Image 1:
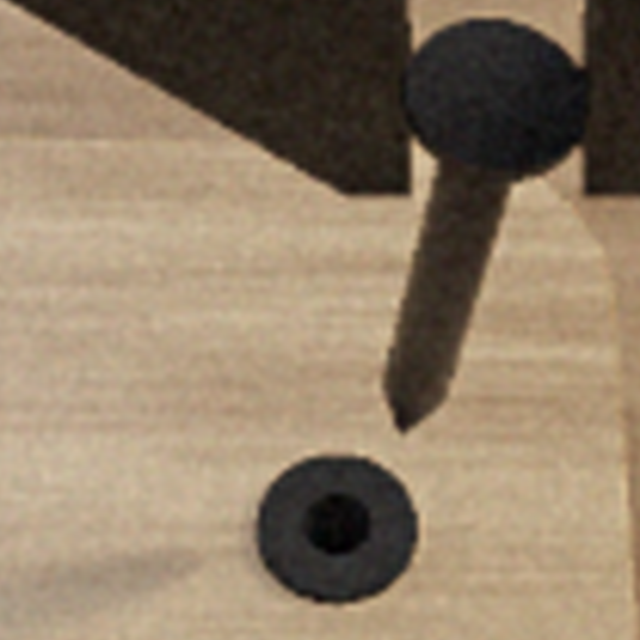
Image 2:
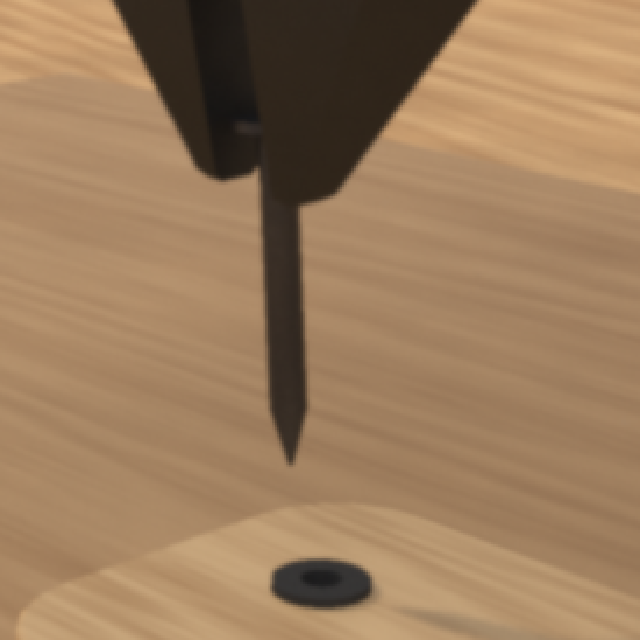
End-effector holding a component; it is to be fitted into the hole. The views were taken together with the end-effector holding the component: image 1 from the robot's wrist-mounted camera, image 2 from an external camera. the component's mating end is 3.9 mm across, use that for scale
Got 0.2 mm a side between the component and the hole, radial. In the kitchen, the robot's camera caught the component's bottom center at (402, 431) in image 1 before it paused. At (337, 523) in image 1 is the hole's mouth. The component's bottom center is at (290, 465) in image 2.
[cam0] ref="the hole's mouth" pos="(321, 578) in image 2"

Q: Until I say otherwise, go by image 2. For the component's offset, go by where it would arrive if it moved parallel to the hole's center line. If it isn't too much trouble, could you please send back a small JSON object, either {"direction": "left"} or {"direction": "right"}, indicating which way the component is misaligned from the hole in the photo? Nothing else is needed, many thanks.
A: {"direction": "left"}
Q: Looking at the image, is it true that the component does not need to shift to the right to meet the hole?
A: No
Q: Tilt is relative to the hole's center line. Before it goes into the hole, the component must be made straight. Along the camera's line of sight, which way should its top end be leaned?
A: Toward the camera
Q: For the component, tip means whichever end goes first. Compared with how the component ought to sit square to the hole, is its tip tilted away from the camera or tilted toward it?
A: Toward it
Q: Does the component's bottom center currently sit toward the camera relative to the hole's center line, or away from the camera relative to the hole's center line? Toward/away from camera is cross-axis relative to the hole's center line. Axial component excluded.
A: away
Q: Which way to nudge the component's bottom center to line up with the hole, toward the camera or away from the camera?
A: toward
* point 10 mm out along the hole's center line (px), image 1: (339, 450)
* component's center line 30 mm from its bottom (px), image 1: (481, 149)
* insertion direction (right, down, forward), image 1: [-0.08, 0.51, 0.86]
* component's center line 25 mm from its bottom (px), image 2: (280, 217)
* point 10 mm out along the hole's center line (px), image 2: (322, 483)
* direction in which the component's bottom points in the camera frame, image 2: [0.06, 0.98, 0.18]
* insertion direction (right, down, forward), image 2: [0.02, 0.96, 0.26]
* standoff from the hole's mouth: 11.1 mm
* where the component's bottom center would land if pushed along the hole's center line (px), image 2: (290, 569)
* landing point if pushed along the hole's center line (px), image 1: (395, 513)
